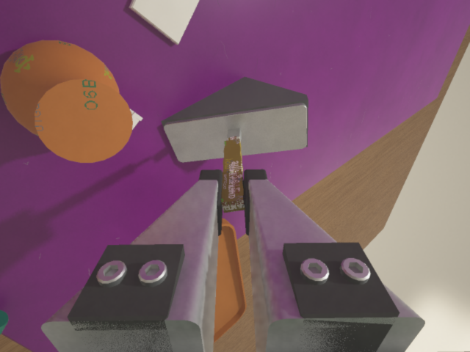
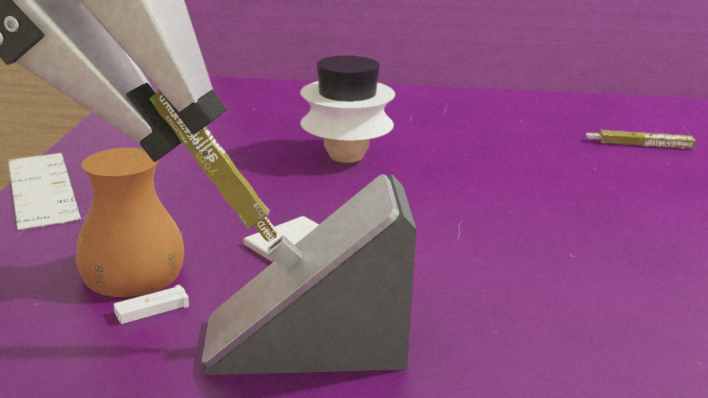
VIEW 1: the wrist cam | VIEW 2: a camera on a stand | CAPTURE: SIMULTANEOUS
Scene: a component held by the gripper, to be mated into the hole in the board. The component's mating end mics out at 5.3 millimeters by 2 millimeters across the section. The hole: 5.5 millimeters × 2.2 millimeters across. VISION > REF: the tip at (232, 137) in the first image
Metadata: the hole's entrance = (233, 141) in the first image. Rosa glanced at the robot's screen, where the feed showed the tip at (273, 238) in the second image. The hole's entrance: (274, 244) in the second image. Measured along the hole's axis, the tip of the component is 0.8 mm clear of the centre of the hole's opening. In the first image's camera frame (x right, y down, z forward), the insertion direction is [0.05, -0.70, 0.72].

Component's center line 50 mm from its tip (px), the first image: (233, 181)
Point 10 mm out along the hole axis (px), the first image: (232, 150)
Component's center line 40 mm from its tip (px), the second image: (208, 153)
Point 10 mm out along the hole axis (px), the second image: (256, 226)
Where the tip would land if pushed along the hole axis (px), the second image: (275, 240)
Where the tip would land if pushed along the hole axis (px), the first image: (232, 137)
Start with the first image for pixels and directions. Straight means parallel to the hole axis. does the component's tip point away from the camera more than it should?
yes
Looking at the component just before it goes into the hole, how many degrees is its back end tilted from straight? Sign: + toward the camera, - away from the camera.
+13°
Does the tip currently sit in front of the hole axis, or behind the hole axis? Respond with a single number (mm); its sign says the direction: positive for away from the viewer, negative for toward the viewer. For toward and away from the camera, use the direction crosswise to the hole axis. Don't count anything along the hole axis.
-2.9
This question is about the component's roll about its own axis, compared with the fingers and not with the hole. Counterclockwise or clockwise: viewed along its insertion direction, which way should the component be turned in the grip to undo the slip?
It should be turned clockwise in the grip.
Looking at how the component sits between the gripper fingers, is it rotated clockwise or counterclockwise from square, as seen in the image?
Counterclockwise
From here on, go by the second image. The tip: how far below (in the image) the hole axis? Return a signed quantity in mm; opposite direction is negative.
-1.1
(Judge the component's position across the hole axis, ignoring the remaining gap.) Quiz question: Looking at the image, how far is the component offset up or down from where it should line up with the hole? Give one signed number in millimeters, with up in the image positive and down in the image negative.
+1.1 mm
